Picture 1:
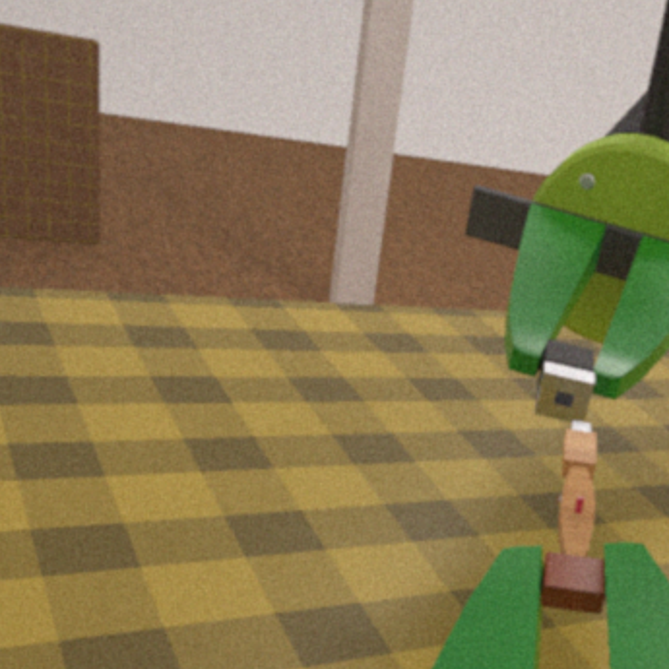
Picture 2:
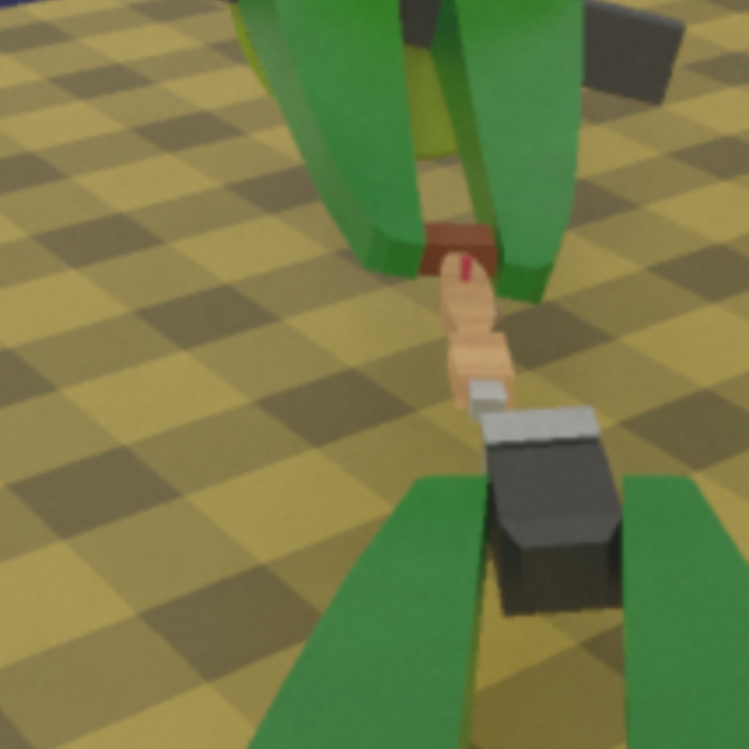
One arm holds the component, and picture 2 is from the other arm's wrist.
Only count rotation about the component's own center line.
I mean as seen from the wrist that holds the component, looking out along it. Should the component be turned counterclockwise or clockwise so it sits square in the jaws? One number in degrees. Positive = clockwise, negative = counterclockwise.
-11
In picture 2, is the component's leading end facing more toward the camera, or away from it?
toward
